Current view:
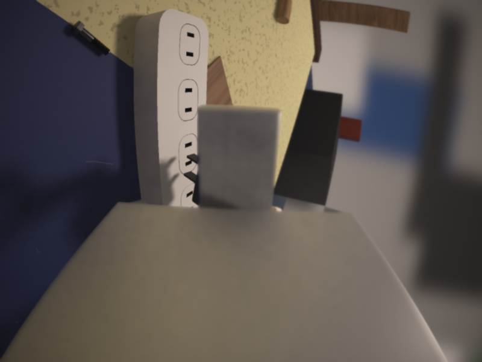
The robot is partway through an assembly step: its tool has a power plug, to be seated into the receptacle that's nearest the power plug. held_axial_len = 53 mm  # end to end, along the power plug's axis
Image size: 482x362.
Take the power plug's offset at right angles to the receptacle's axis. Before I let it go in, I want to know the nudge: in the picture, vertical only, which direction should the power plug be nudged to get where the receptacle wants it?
Up
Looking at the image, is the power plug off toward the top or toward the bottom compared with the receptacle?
It's off toward the bottom of the image.
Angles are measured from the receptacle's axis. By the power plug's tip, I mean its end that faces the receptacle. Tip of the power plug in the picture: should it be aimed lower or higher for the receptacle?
lower
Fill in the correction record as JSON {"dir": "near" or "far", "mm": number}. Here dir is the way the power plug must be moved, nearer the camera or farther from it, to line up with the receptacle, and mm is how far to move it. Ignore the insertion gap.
{"dir": "far", "mm": 7.9}
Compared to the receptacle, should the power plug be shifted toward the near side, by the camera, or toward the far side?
Toward the far side, 7.9 mm.
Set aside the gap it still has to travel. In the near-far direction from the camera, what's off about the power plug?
It's too near the camera.
